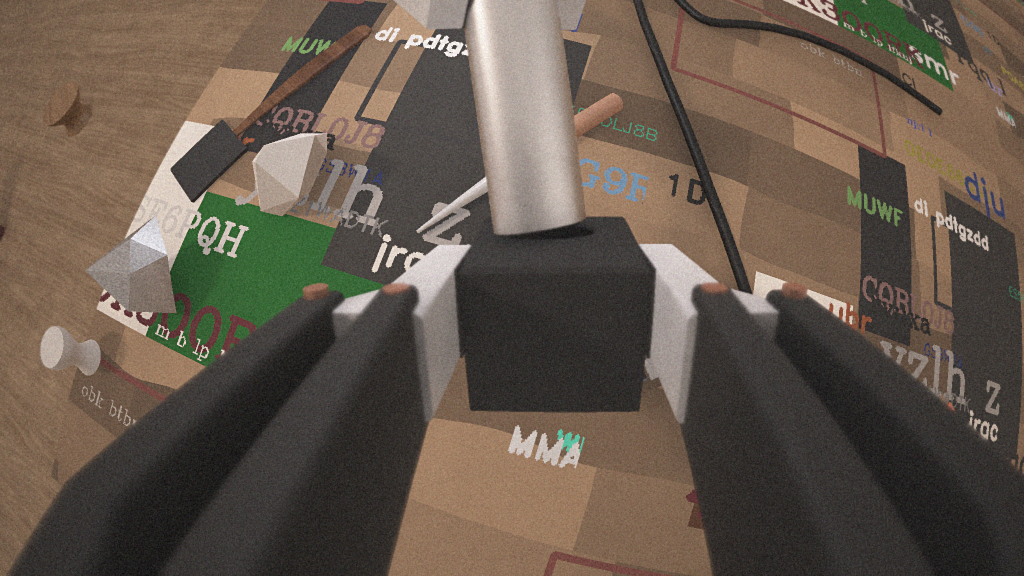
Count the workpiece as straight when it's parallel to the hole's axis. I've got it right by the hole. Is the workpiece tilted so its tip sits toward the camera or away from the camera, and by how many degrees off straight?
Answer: Tip toward the camera, 5.8°
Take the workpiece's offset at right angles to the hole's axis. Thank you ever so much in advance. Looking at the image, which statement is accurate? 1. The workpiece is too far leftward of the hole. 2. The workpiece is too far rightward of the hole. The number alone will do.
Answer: 1
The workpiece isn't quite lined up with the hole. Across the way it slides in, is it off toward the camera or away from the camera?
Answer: toward
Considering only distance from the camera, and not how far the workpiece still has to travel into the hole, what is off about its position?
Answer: It is too close to the camera
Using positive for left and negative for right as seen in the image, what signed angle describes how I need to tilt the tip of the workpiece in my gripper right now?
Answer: 6.2°
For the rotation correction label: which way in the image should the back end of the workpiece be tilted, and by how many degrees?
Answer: Right, 6.2°
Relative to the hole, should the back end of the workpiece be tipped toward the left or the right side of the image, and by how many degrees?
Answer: Toward the right side, 6.2 degrees
